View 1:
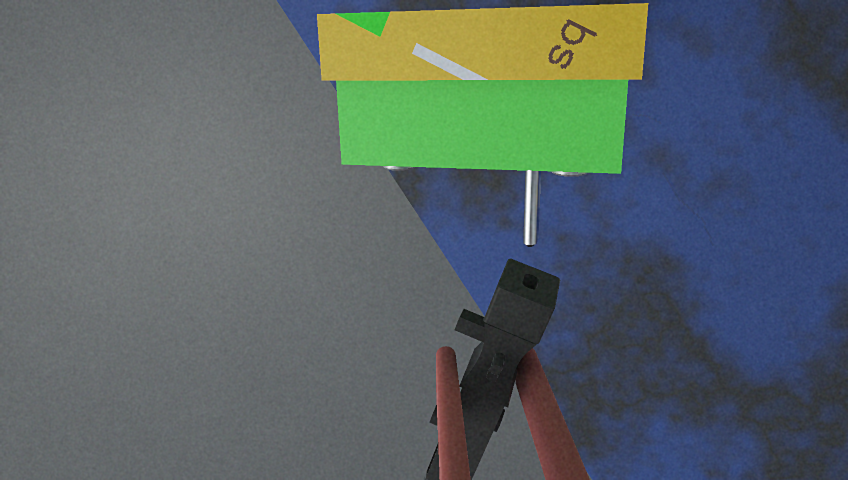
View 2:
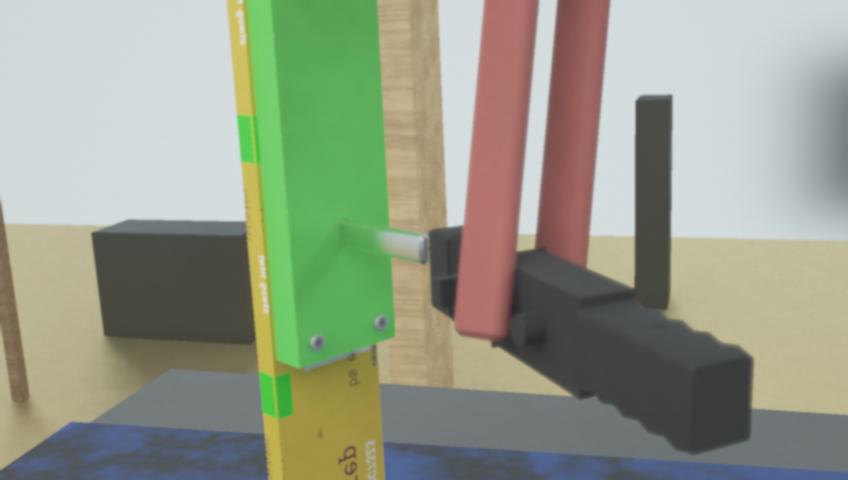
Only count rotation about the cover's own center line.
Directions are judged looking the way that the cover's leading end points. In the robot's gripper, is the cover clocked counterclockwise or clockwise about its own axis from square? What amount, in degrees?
16° counterclockwise
